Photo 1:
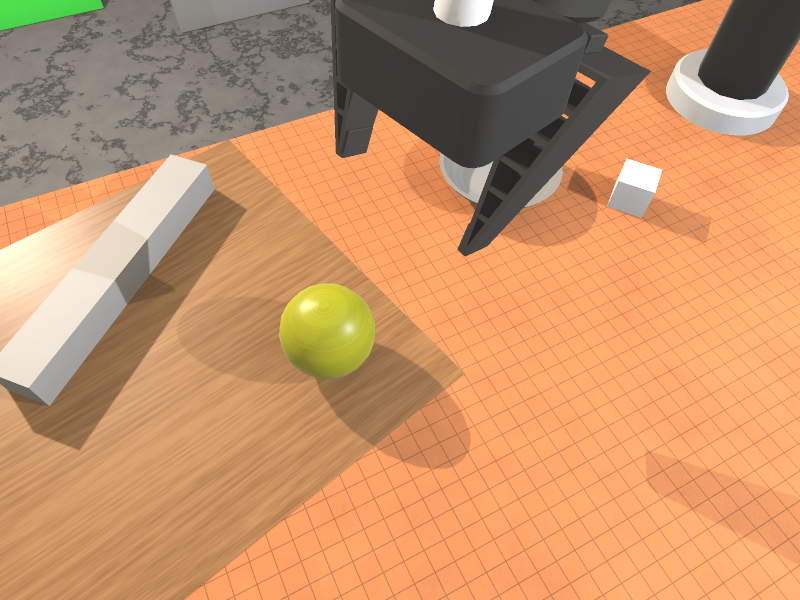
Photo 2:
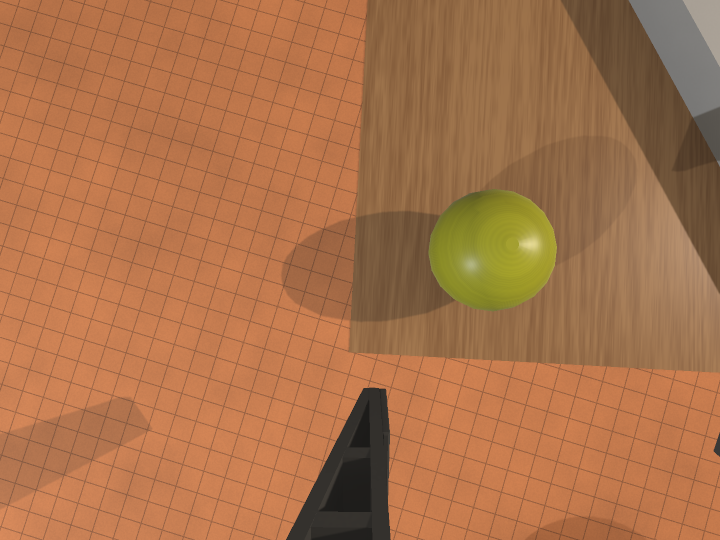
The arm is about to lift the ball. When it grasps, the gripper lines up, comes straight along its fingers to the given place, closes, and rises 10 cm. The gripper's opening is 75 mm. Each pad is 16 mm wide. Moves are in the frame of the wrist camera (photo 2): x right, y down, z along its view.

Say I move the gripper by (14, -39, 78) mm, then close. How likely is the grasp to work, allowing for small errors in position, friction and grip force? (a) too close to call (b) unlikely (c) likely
c
